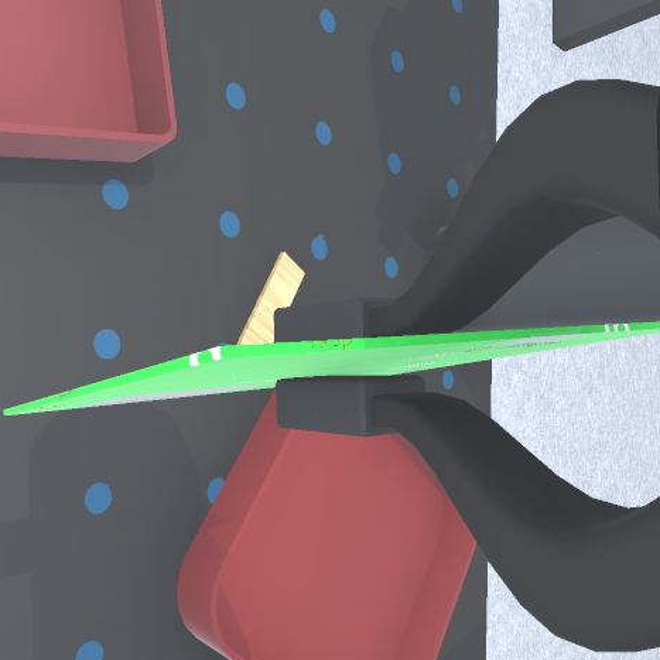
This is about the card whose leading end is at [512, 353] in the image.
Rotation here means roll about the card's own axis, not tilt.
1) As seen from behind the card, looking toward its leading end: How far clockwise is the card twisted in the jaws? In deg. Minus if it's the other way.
-7.8
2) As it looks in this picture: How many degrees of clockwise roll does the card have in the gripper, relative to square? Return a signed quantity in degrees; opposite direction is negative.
-7.8
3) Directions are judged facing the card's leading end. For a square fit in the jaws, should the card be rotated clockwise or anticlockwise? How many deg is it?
anticlockwise, 7.8 degrees
